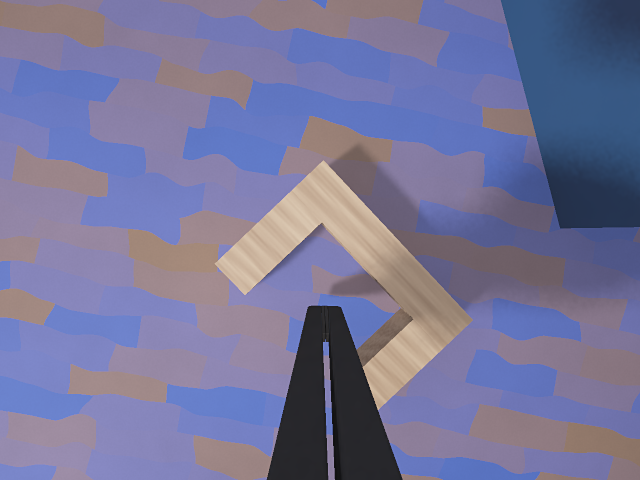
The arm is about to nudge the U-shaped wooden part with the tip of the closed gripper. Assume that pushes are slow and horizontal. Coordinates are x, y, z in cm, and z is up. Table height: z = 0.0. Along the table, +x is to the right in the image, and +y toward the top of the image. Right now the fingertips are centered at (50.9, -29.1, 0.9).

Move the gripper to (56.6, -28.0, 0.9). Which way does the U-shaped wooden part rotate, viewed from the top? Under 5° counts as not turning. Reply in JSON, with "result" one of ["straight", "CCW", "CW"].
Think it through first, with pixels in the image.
The push goes from (324, 309) to (453, 283).
In the image, it goes mostly right.
The center of mass is at (354, 277).
The push's line passes below the center of mass.
Pushing right, below the center of mass, turns it counterclockwise.
Answer: {"result": "CCW"}
